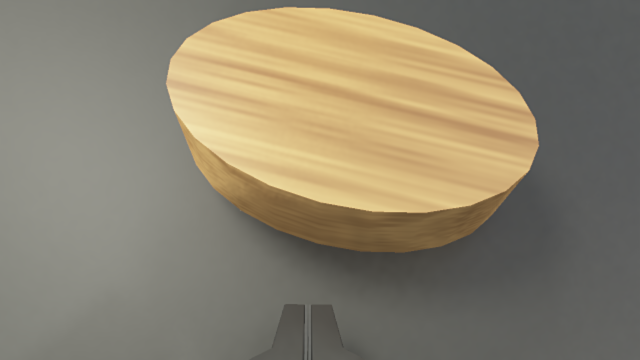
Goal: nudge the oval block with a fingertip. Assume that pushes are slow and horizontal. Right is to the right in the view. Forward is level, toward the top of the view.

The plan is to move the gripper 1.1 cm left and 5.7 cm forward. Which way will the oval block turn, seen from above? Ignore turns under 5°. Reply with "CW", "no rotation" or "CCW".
CW
